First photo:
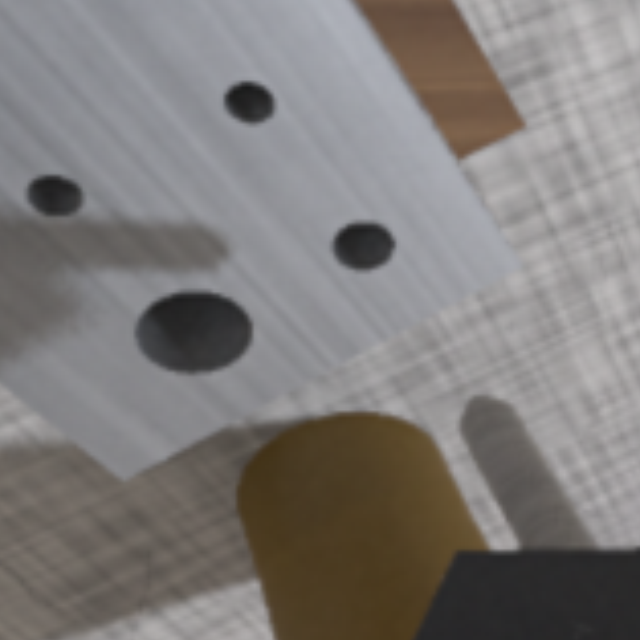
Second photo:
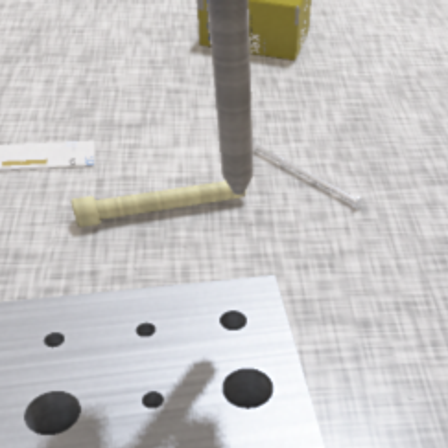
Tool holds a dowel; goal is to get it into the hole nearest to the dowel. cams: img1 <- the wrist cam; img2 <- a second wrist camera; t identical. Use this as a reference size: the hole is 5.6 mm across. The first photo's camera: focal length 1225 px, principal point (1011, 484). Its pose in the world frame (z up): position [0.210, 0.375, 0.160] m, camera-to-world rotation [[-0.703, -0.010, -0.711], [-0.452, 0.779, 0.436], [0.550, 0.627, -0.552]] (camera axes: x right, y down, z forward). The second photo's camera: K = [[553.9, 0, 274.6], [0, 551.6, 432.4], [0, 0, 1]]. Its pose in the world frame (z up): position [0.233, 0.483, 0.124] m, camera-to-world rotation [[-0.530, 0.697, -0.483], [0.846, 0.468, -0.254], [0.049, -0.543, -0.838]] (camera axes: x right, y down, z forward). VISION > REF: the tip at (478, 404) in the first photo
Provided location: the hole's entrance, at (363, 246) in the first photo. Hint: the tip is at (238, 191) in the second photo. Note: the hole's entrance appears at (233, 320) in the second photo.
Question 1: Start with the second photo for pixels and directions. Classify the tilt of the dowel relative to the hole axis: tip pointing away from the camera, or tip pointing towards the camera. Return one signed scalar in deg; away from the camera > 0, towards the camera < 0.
-1
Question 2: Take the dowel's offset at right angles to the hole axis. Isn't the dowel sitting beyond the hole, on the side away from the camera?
Yes
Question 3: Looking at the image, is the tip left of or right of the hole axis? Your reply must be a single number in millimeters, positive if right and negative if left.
+1
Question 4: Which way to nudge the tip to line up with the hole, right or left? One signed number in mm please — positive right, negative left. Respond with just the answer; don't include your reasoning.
-1
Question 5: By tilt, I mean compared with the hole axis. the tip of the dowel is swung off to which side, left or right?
right
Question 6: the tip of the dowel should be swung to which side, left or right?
left
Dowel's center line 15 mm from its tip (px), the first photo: (536, 505)
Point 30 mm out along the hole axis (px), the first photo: (454, 429)
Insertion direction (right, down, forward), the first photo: [-0.55, -0.63, 0.55]
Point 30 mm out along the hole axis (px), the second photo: (230, 181)
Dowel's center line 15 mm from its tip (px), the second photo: (232, 91)
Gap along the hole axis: 27 mm
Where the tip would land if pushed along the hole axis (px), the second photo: (239, 311)
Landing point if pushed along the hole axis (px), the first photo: (395, 246)
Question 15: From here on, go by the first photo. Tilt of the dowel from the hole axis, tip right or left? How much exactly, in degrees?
1 degree left
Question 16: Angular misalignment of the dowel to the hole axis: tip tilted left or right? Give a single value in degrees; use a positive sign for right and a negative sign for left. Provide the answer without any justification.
-1
